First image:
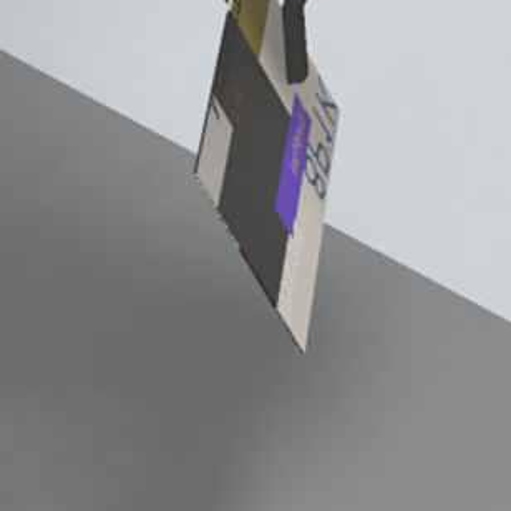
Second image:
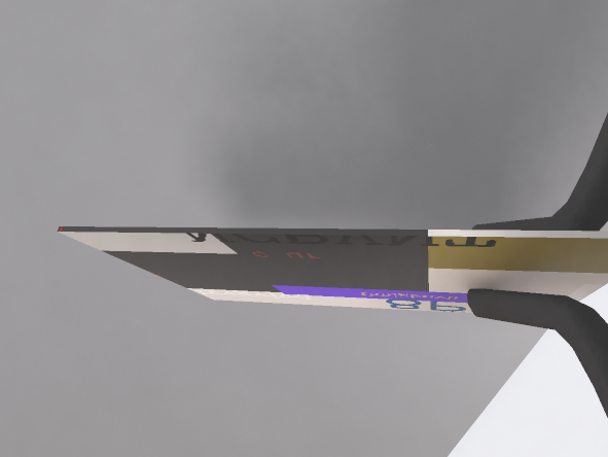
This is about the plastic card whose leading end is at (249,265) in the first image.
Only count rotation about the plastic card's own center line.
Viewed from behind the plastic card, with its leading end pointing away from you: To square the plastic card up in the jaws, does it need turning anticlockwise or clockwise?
Anticlockwise
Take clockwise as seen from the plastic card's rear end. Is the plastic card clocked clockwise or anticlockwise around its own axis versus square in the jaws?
Clockwise
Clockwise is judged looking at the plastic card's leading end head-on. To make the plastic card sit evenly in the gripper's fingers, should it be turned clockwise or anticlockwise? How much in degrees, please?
15 deg clockwise
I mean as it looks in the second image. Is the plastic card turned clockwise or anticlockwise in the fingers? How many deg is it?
15 deg clockwise
